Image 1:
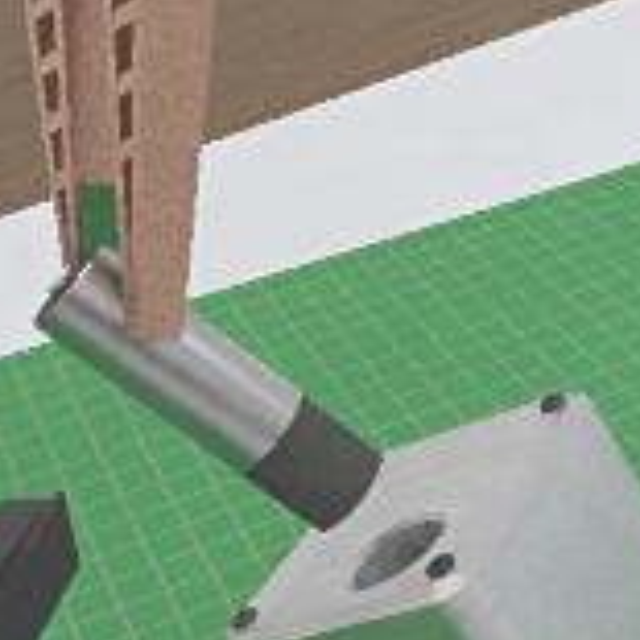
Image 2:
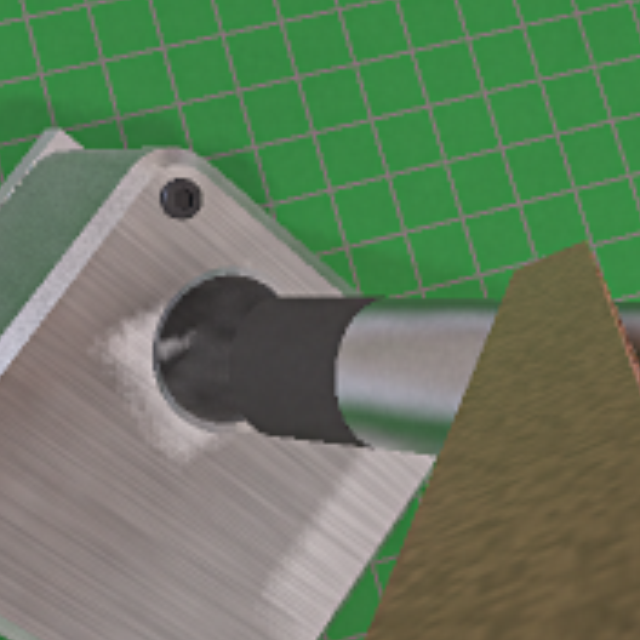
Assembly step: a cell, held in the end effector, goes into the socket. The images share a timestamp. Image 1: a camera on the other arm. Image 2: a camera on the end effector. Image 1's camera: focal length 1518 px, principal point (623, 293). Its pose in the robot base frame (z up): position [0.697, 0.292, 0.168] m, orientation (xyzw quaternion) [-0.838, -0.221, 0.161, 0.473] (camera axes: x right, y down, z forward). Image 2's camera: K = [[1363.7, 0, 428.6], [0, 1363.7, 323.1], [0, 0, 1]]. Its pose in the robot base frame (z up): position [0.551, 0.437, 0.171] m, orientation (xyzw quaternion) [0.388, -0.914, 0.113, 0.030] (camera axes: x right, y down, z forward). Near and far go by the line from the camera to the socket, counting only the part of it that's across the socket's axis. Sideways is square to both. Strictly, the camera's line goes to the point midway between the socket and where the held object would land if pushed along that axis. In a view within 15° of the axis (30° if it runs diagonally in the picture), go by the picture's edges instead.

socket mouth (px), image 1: (394, 550)
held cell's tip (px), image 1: (350, 492)
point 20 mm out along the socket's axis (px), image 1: (320, 443)
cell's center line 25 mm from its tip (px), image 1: (214, 392)
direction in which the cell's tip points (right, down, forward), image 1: [0.70, 0.61, 0.36]
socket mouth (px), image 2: (233, 350)
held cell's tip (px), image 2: (280, 366)
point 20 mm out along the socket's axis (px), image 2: (315, 375)
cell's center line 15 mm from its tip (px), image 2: (387, 373)
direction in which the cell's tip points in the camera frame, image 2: [-0.74, -0.03, 0.67]
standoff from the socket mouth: 11.1 mm
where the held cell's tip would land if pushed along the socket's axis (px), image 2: (237, 352)
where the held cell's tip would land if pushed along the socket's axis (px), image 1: (391, 551)
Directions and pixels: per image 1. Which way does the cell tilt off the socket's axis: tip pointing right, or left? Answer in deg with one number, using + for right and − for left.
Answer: 17.5
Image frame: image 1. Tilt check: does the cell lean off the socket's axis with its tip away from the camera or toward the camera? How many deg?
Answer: 1.3 deg away
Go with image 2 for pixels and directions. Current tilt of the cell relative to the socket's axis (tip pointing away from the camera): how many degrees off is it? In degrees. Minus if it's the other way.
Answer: -15.3
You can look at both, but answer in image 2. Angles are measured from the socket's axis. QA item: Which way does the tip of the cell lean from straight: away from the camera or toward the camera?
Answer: The tip leans 15.3° toward the camera.
